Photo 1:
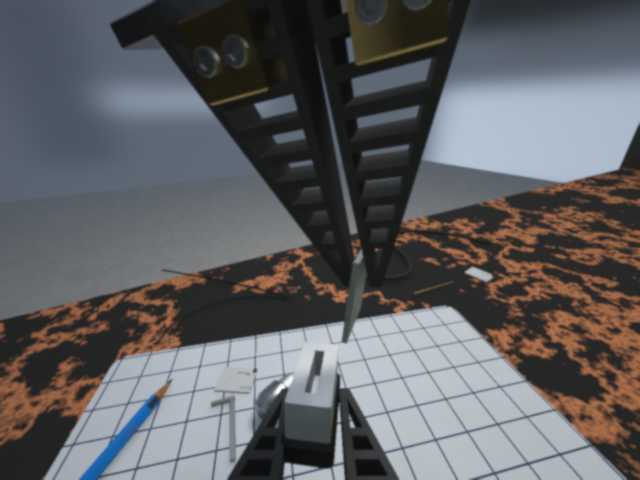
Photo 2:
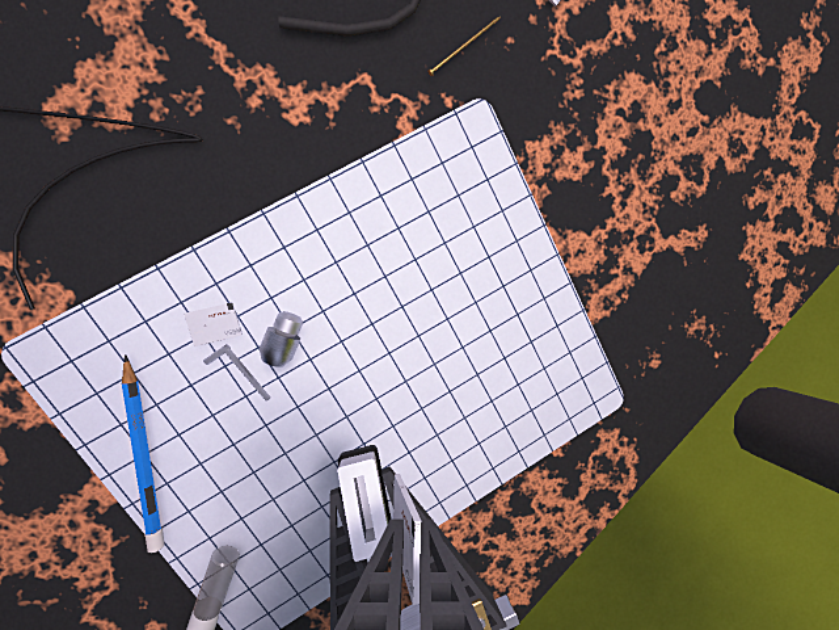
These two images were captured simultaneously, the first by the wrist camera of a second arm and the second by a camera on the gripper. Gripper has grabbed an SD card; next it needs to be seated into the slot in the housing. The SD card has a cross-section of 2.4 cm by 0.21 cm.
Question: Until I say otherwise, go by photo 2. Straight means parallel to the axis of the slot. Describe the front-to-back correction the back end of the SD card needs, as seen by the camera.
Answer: Leaning toward the camera
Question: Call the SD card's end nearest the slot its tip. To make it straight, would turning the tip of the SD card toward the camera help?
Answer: No
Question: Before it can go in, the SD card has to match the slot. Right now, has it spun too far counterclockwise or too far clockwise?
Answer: clockwise
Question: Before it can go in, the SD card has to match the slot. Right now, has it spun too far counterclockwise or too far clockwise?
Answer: clockwise
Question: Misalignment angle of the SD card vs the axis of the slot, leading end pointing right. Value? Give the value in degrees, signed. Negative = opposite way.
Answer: -7.1
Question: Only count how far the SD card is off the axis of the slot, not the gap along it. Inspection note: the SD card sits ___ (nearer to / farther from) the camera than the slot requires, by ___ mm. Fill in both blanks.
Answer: Nearer to, 6.5 mm
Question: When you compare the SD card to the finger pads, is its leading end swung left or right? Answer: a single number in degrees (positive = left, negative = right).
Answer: 14.5
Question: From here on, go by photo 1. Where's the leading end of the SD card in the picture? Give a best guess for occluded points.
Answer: (351, 324)
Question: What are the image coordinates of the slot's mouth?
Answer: (315, 368)
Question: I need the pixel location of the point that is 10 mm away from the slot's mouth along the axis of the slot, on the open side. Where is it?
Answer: (316, 346)
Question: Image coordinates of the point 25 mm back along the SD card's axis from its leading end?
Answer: (360, 268)
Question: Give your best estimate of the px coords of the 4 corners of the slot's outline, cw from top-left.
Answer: (315, 349), (324, 350), (316, 393), (304, 391)
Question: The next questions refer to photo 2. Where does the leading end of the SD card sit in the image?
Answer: (396, 505)
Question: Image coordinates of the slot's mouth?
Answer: (364, 509)
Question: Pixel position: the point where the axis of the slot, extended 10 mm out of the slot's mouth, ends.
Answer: (363, 518)
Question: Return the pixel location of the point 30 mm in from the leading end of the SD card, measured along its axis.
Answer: (415, 558)
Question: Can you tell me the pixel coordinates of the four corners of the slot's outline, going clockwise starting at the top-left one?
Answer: (353, 478), (363, 475), (375, 540), (365, 543)
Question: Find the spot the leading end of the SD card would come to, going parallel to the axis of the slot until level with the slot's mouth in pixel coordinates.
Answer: (393, 489)
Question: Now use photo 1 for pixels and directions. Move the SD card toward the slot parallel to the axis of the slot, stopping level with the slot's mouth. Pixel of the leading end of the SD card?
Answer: (349, 365)
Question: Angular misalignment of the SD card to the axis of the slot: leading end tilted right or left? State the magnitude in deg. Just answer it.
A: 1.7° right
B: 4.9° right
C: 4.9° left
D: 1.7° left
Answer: C
